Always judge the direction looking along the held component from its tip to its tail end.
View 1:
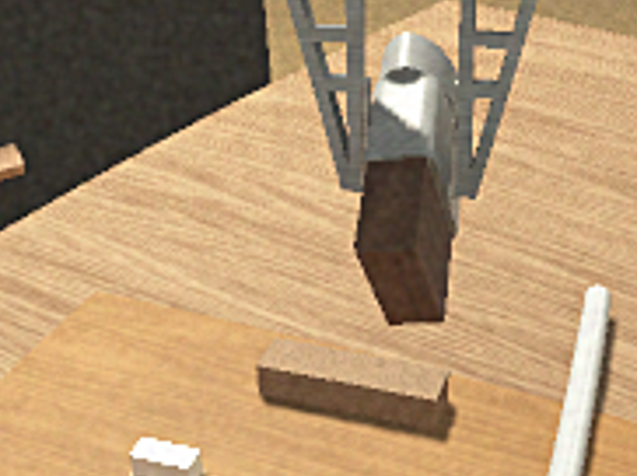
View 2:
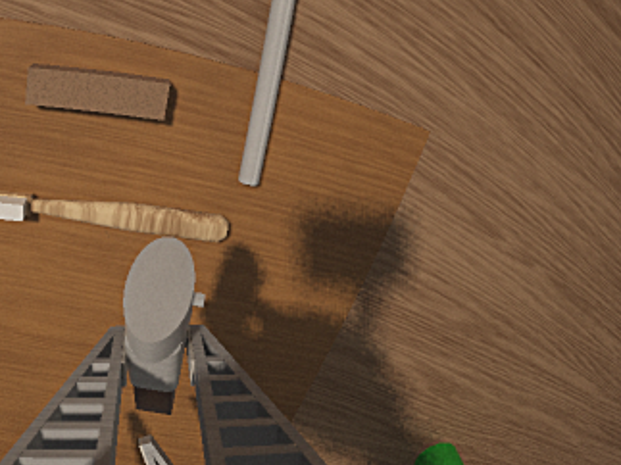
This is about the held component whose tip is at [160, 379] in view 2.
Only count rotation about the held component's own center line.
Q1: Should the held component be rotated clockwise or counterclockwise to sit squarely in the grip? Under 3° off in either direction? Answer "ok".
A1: clockwise

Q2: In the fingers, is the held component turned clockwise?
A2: no
